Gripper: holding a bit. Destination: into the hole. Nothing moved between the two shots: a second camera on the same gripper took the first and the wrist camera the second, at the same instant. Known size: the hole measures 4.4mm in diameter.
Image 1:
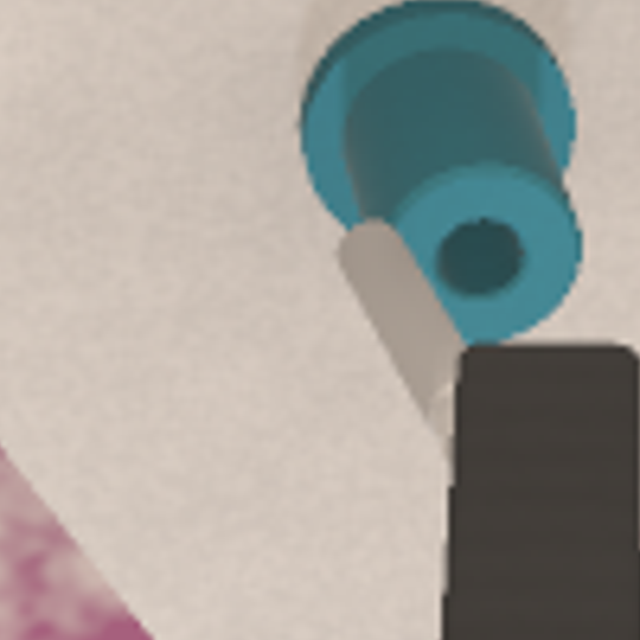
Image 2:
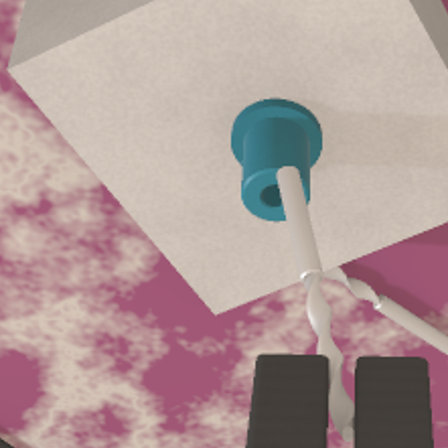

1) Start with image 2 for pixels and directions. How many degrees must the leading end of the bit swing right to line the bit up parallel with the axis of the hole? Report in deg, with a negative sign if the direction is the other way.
9.2
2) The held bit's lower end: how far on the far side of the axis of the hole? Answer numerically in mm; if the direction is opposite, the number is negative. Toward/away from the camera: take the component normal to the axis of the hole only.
-5.8
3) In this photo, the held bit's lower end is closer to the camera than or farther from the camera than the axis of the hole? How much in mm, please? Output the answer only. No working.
closer, 5.8 mm
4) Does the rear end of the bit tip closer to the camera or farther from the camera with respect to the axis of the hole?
farther
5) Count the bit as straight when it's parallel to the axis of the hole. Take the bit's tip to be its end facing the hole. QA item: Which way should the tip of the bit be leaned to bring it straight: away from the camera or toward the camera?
The tip should be leaned 3.3° away from the camera.
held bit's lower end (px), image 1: (369, 250)
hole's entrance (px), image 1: (481, 259)
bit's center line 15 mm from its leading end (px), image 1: (432, 358)
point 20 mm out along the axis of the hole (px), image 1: (550, 468)
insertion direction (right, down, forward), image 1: [-0.24, -0.51, 0.83]
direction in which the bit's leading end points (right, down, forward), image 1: [-0.31, -0.36, 0.88]
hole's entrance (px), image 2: (275, 197)
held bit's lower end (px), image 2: (287, 172)
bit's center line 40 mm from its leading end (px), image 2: (334, 376)
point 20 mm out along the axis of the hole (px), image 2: (274, 286)
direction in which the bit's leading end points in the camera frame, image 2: [-0.23, -0.73, 0.64]
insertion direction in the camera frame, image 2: [-0.08, -0.70, 0.71]
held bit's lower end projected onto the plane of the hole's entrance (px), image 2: (287, 167)
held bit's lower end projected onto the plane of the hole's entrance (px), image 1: (365, 237)
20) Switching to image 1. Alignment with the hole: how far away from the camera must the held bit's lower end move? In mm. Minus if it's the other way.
3.2
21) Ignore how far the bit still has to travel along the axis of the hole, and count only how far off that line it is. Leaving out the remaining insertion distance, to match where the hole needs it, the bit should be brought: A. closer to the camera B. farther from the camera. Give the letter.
B
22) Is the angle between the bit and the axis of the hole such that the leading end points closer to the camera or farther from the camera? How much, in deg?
farther, 8.0 degrees
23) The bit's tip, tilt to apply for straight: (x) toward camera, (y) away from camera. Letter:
x
